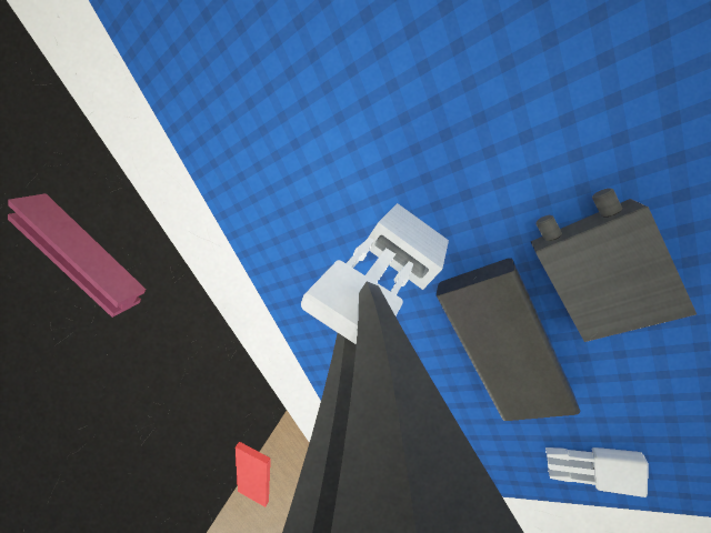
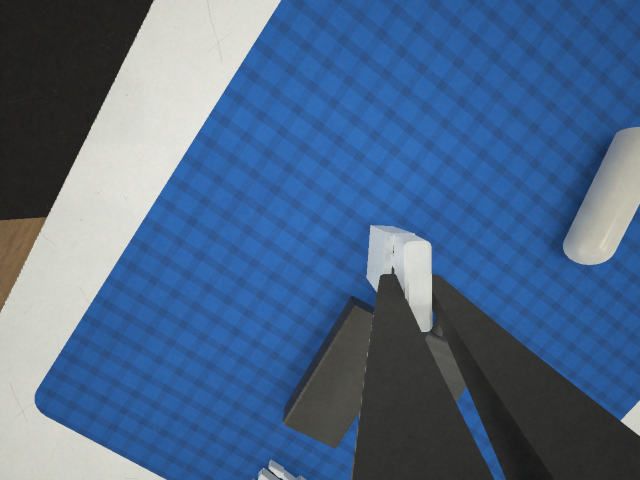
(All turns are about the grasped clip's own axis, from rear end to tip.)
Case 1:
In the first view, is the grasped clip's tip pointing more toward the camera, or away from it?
away
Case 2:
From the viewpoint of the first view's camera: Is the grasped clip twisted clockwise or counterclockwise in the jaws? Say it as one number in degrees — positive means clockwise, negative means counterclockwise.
-4
